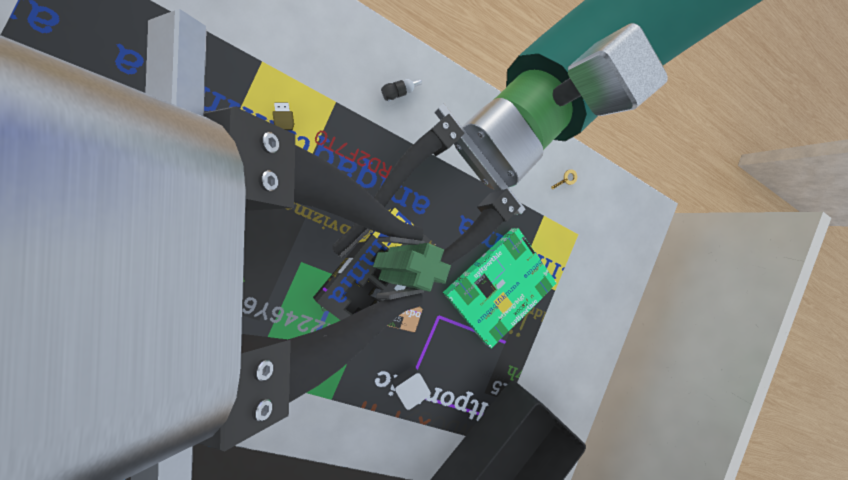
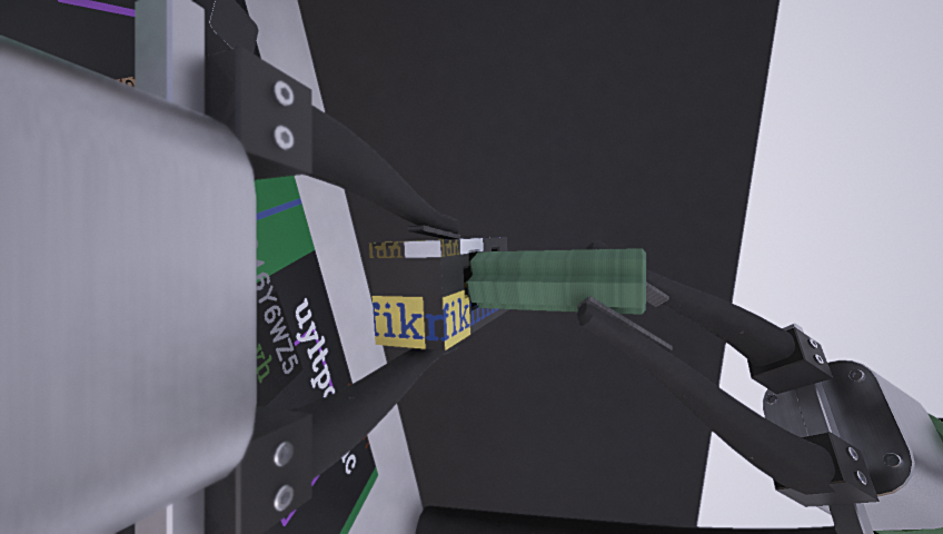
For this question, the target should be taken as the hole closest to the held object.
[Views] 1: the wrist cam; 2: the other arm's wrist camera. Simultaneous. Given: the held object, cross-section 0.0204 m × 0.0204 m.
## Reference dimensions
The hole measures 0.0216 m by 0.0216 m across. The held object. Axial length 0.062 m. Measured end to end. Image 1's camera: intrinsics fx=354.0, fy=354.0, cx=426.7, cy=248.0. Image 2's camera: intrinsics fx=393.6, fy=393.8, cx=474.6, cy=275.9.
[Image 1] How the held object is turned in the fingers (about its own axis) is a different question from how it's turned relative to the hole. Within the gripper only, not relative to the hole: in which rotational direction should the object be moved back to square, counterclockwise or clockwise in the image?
Counterclockwise
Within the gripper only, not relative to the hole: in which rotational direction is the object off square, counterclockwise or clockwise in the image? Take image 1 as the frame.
Clockwise
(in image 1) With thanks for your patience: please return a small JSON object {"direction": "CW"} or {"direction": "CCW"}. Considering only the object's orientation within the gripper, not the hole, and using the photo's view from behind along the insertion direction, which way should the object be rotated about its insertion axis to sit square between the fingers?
{"direction": "CCW"}
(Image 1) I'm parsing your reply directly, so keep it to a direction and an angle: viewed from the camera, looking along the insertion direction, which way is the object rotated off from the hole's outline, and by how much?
counterclockwise 19°
